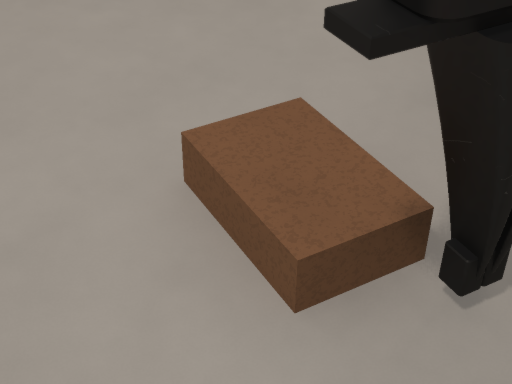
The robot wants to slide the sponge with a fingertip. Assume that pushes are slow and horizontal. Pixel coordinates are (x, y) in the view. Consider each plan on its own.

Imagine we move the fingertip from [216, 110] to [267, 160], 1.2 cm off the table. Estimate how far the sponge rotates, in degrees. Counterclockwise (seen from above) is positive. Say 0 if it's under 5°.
0

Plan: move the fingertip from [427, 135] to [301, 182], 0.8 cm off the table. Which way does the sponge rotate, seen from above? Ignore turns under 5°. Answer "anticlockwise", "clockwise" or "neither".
anticlockwise

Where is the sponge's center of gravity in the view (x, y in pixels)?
[298, 193]

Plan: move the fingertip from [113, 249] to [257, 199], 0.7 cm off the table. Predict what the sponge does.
It slides, and turns clockwise by about 10° (seen from above).

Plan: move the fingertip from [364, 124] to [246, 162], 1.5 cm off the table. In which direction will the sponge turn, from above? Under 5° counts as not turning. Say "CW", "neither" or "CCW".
CCW

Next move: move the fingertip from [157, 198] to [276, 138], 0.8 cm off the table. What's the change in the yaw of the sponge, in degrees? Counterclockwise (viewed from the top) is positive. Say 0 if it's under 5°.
-45

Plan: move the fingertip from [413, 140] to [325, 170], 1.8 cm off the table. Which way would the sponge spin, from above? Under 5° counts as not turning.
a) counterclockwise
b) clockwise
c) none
c

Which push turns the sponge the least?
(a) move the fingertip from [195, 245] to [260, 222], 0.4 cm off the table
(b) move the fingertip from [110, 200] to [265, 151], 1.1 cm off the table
(a)

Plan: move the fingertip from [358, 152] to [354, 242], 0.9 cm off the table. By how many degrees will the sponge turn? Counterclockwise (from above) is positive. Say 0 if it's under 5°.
-23

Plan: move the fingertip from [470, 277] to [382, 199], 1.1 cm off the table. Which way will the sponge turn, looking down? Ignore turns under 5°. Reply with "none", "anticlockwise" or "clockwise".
anticlockwise

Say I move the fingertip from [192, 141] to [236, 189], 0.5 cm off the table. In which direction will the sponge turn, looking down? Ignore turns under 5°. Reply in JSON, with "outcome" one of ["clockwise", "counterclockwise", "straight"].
{"outcome": "counterclockwise"}

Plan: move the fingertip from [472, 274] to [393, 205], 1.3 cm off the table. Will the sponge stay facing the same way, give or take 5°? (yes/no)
no

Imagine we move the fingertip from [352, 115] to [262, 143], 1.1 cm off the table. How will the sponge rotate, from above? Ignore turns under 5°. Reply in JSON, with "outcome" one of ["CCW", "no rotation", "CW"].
{"outcome": "CCW"}

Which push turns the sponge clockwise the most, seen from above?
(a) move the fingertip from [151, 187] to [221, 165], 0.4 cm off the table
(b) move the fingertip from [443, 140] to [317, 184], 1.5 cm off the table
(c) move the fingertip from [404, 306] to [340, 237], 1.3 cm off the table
(a)
